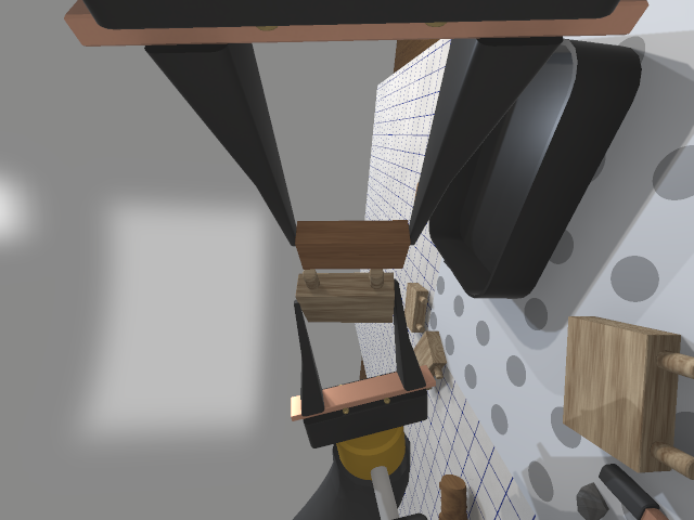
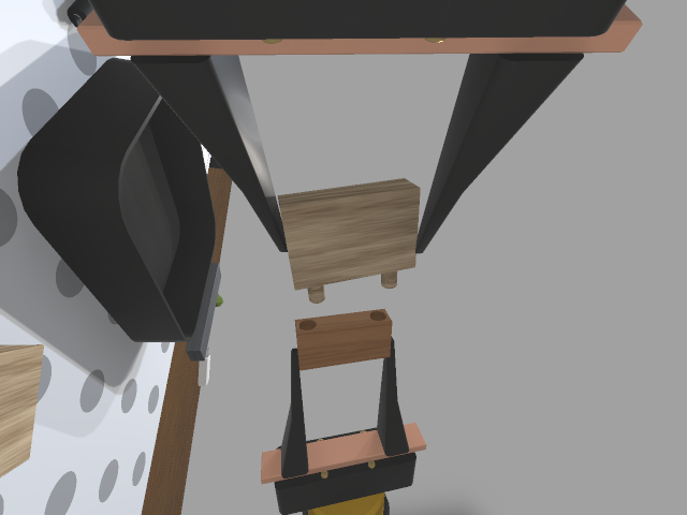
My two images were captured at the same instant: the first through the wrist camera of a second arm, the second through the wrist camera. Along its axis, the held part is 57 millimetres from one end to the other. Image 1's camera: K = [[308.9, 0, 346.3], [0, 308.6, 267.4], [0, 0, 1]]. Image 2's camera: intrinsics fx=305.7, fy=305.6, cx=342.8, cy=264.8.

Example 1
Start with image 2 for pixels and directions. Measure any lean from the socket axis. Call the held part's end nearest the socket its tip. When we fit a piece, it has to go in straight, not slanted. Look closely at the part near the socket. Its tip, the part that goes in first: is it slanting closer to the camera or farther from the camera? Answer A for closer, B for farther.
B
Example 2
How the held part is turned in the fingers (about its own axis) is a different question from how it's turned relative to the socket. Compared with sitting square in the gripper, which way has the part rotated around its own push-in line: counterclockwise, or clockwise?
It has rotated counterclockwise, by 15 degrees.
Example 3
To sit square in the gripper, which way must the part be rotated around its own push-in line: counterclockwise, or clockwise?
It must be rotated clockwise, by 15 degrees.
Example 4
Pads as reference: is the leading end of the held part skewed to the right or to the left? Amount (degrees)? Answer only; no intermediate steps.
4 deg right
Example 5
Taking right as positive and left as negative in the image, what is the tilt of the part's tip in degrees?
3°
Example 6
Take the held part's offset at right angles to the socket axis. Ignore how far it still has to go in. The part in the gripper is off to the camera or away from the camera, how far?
Away from the camera, 1.9 mm.
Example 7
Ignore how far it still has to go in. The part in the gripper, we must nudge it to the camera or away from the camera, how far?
To the camera, 1.9 mm.
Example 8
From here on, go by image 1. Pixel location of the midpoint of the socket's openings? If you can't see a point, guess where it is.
[352, 259]
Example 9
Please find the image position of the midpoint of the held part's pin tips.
[342, 272]
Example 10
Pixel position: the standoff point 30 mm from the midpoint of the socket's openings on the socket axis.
[352, 281]
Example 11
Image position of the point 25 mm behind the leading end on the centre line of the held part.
[346, 291]
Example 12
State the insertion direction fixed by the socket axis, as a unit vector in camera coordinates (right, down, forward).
[-0.02, -0.47, -0.88]
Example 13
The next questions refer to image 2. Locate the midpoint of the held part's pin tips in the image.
[354, 291]
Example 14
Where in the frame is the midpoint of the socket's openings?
[343, 320]
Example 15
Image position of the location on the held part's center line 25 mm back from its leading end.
[351, 252]
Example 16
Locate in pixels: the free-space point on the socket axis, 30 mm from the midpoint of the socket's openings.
[342, 273]
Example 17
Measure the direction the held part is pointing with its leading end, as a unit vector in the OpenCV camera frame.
[0.07, 0.86, 0.51]
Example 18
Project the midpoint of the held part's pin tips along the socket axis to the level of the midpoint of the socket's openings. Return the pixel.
[353, 318]
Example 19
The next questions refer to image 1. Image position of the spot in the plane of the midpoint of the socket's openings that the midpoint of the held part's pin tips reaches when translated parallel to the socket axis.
[341, 258]
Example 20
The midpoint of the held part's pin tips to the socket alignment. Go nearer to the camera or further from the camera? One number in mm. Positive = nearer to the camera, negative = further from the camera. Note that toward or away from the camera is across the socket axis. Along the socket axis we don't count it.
+0.8
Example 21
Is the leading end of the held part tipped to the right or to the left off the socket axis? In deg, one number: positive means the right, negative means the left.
-4
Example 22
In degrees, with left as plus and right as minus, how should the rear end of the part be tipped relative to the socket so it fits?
+4°
